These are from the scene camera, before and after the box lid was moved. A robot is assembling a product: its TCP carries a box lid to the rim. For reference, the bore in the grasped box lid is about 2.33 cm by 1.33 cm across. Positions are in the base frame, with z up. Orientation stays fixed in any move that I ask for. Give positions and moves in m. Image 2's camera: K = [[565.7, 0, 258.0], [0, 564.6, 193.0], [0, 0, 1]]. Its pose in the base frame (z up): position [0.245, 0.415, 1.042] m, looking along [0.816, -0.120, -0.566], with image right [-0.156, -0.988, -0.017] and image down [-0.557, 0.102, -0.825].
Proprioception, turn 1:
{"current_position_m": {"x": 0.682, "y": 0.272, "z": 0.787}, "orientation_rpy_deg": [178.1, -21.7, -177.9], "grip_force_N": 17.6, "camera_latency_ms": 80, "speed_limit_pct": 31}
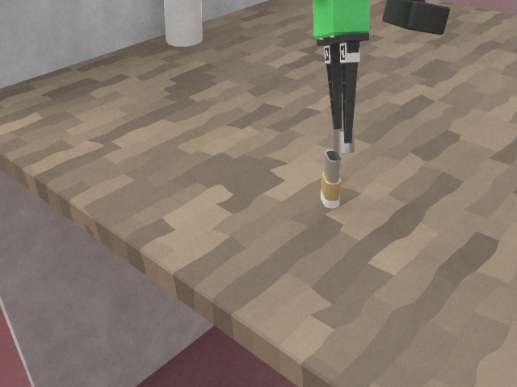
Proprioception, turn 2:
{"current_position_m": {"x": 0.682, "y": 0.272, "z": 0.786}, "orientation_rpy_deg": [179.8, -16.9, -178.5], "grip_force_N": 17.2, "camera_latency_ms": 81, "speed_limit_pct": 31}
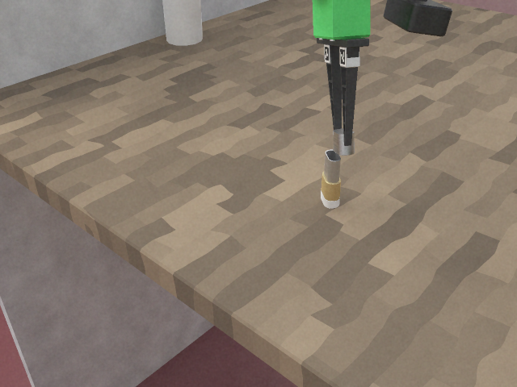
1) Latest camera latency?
81 ms
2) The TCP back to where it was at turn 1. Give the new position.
{"x": 0.682, "y": 0.272, "z": 0.787}
